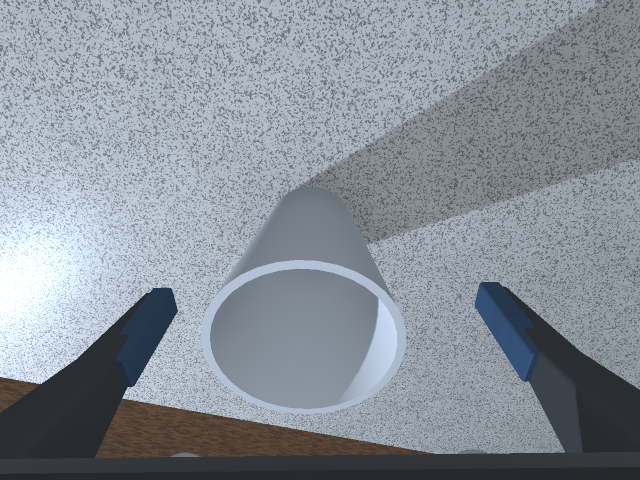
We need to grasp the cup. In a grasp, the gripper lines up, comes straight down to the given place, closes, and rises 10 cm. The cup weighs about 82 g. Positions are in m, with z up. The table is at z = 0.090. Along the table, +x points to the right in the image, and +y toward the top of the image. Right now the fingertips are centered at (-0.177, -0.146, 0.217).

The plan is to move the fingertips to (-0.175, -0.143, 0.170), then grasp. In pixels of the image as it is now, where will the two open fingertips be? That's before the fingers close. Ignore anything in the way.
(222, 227) and (439, 222)

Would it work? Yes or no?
No
